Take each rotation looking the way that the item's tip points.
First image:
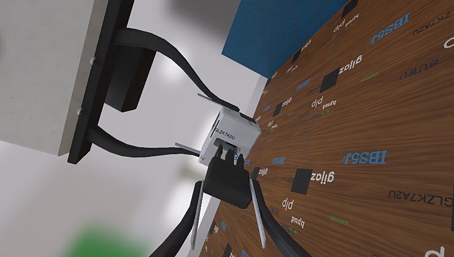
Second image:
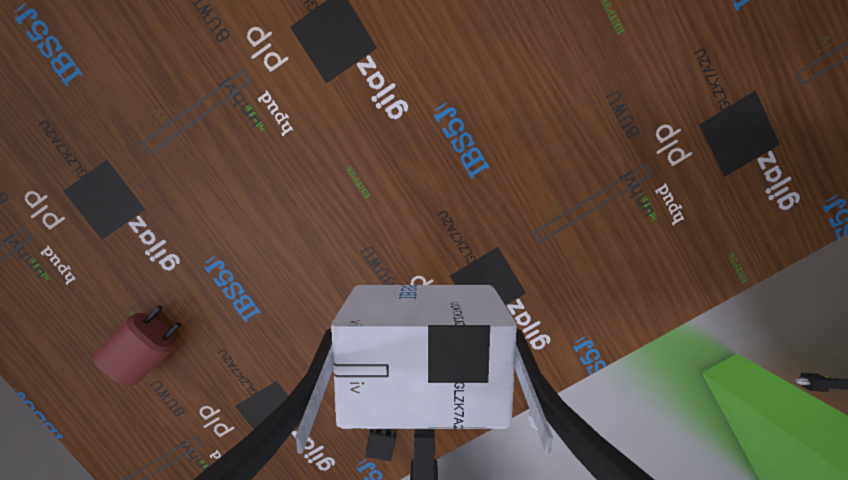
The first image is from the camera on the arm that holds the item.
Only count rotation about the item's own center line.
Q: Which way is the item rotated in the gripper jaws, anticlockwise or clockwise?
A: Clockwise
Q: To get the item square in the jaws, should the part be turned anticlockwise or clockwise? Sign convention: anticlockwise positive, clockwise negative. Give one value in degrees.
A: +27
